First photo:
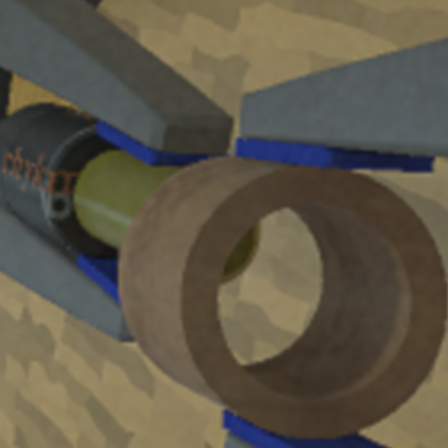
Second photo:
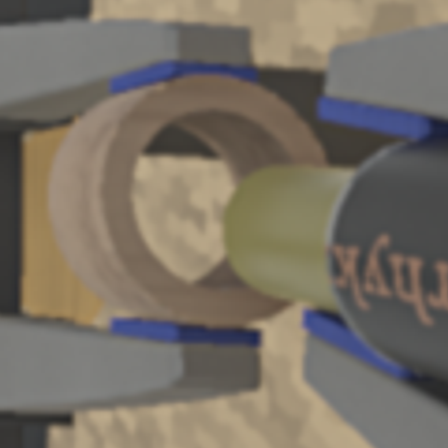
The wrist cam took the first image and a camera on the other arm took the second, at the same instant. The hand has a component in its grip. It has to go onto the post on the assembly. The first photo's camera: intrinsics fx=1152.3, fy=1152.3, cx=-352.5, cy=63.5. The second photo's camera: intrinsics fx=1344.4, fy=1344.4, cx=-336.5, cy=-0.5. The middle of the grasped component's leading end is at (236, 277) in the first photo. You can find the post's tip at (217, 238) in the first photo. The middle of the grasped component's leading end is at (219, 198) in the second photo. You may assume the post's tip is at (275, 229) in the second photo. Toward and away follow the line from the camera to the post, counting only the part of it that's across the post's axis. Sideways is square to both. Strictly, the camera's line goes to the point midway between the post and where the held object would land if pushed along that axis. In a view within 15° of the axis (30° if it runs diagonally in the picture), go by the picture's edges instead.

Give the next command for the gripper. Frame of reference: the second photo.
Tilt the component's tail end 6° toward the top of the picture, pivoting on its leading end. Move the component 2 mm toward the bottom of the picture and 2 mm further from the camera. Then push it straight on.
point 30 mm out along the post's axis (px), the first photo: (390, 313)
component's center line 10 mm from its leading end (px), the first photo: (287, 293)
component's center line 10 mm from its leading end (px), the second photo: (177, 201)
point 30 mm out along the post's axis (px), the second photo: (156, 210)
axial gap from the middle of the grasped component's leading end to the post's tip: 8 mm
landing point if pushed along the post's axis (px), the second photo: (255, 203)
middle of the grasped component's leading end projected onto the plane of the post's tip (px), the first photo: (197, 258)
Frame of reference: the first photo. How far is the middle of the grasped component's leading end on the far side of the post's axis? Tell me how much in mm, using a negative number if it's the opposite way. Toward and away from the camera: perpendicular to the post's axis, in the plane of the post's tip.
-1
